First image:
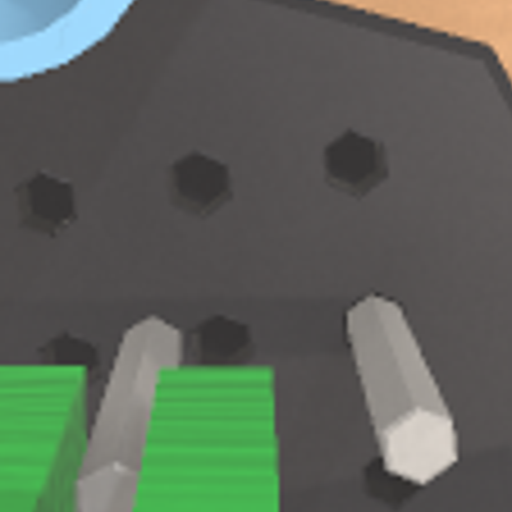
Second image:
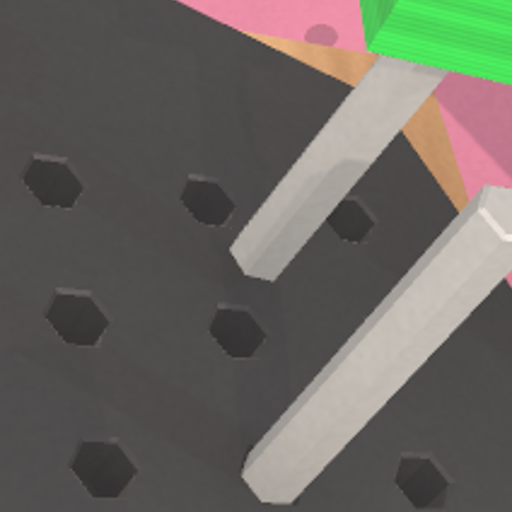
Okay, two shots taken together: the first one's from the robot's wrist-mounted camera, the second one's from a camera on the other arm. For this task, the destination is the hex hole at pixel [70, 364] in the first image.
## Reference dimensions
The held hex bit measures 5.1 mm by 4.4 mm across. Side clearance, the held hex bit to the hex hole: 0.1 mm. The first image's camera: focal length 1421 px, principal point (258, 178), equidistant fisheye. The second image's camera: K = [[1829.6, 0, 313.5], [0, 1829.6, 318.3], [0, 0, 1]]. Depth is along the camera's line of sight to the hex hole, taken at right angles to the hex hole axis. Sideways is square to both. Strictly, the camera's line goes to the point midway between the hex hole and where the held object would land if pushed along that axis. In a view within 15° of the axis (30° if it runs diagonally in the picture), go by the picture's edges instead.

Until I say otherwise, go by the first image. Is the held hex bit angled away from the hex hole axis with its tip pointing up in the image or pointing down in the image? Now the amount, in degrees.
Down, 1°

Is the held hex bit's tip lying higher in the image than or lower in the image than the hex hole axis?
Higher

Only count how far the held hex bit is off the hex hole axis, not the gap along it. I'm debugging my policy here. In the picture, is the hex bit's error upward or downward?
Upward

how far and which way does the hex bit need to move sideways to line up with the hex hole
7.5 mm left

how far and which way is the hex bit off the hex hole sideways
7.5 mm right

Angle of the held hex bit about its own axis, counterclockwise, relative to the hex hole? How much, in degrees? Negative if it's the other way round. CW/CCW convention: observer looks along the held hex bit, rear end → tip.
-8
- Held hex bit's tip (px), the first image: (153, 345)
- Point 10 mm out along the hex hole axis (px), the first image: (53, 394)
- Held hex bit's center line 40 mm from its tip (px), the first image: (116, 500)
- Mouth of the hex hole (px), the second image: (209, 200)
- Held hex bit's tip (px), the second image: (255, 258)
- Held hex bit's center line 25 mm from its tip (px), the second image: (409, 68)
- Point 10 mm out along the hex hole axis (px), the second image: (260, 127)
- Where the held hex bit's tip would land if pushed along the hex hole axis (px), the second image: (241, 276)
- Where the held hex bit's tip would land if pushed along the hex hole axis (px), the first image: (155, 338)
